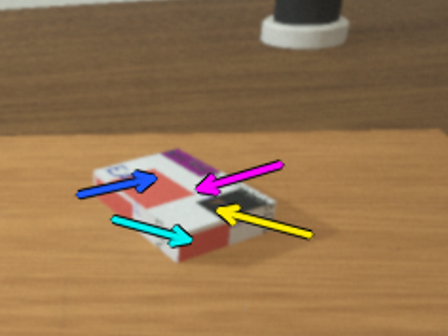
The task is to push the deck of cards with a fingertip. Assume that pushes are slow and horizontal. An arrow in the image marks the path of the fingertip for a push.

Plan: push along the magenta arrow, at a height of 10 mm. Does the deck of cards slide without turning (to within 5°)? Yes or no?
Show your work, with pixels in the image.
The push goes from [279, 164] to [199, 188].
In the image, it goes mostly left.
The center of mass is at [177, 198].
The push's line passes through the center of mass.
Pushing left, through the center of mass, slides it with almost no turn.
Answer: Yes
